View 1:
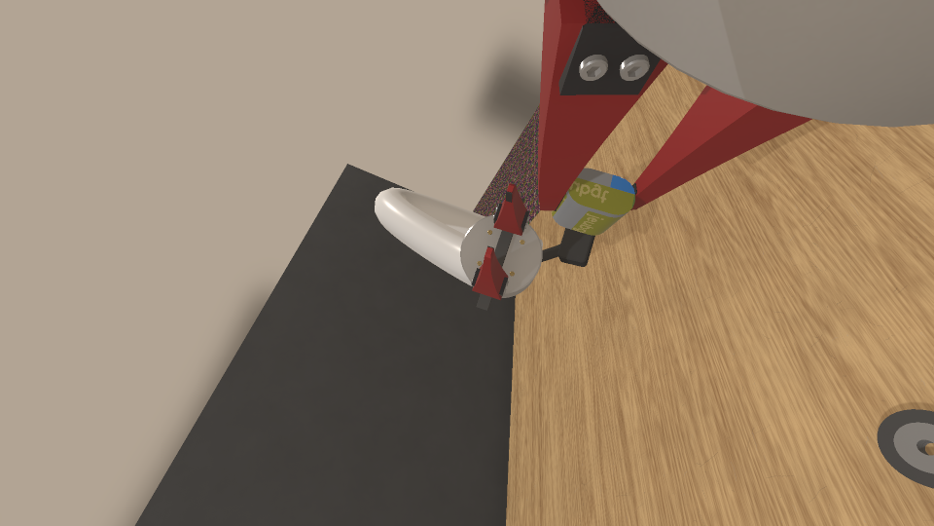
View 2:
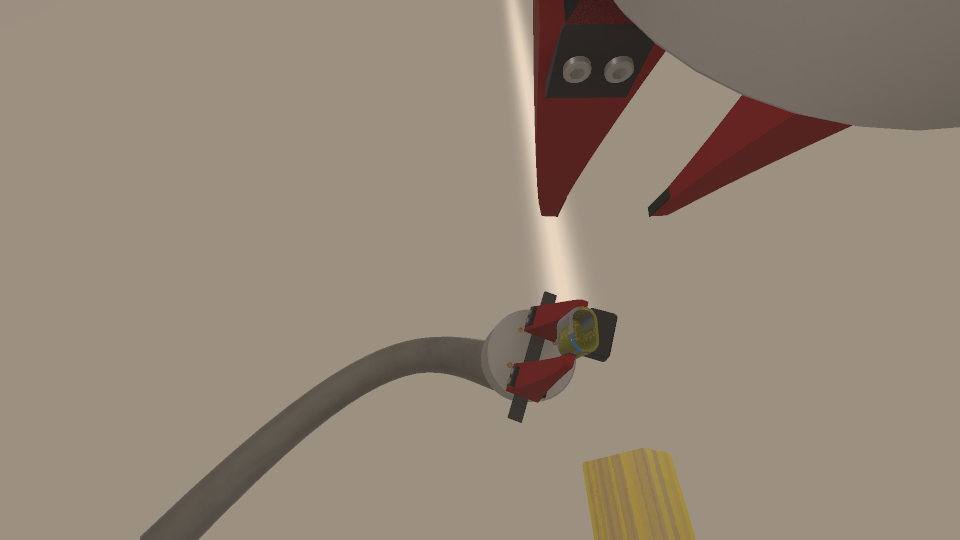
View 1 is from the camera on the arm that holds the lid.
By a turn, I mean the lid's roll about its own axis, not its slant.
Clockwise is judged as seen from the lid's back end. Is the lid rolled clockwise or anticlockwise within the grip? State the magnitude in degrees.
Clockwise, 17°

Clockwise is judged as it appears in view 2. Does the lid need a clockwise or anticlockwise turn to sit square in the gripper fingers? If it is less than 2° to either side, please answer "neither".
Clockwise

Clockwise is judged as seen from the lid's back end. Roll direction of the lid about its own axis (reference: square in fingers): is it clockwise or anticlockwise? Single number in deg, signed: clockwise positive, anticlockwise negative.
17
